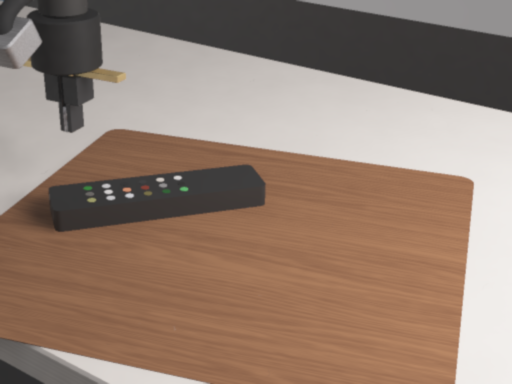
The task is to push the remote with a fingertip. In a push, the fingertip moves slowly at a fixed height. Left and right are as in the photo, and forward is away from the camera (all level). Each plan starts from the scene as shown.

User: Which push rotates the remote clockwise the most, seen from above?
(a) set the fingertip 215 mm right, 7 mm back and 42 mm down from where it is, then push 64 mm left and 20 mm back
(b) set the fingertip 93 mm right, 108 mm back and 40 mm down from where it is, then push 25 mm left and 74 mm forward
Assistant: (b)
